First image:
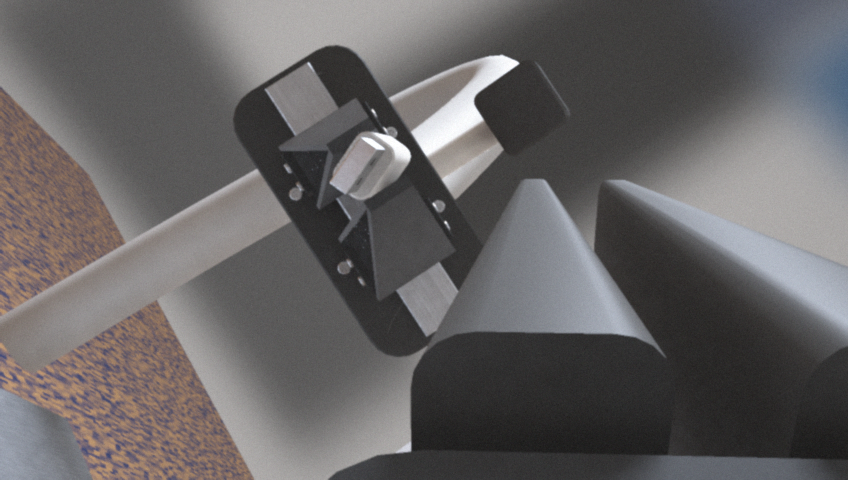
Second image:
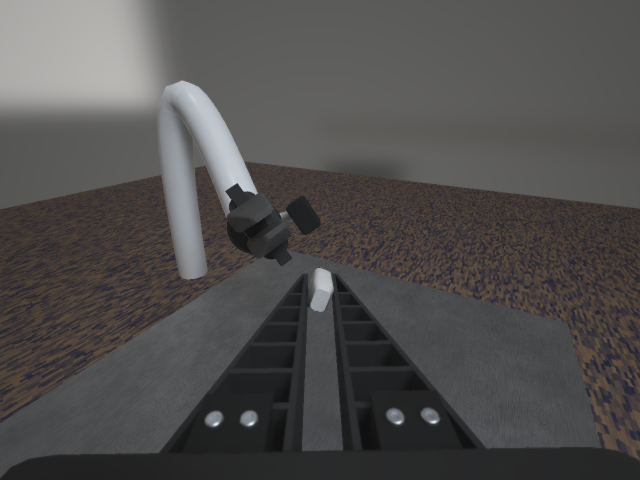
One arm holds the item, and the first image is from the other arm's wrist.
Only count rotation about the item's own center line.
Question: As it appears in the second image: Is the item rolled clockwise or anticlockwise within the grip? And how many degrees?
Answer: 21.4° clockwise
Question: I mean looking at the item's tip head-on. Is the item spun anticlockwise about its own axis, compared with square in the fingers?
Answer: yes
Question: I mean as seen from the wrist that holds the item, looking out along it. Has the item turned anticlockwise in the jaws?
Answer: no
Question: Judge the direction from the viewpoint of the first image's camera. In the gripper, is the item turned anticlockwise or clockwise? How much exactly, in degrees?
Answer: 21.4° anticlockwise
